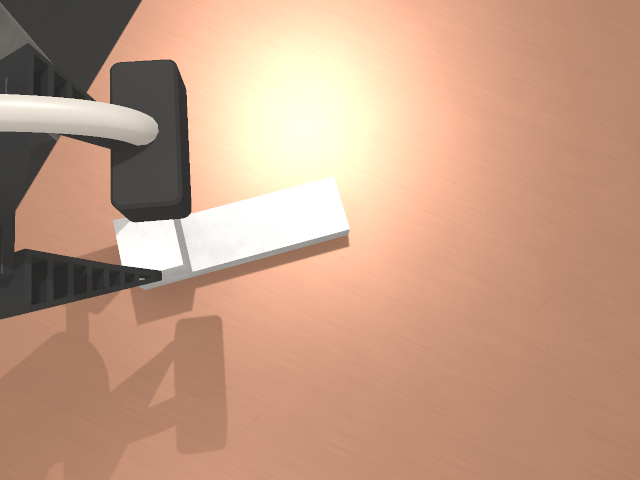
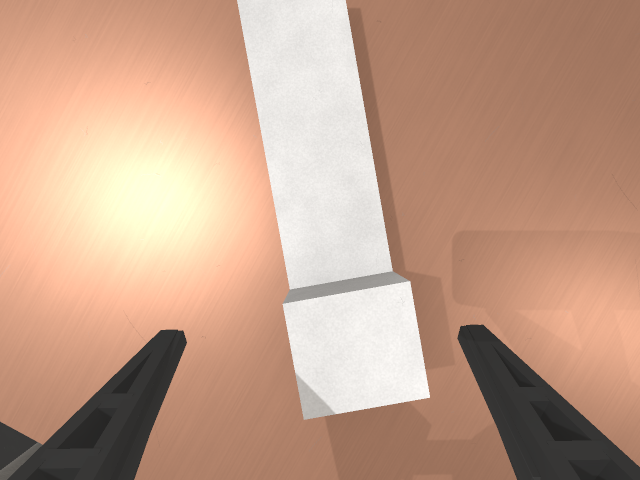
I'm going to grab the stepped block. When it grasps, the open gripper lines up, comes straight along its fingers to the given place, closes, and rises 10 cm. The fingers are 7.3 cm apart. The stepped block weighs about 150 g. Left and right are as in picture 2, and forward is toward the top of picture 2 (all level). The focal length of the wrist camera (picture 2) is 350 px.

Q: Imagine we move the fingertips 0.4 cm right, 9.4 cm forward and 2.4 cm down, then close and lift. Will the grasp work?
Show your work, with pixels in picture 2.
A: Open fingertips: [222, 31] and [444, 27]
Their height above the table: 4.2 cm
Way in: clear.
Between the pads: nothing. They close 2.7 cm short of it.
Answer: No.

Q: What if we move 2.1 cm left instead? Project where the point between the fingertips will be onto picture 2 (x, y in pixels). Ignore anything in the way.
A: [244, 333]

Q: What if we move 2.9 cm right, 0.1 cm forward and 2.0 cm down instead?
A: [411, 311]
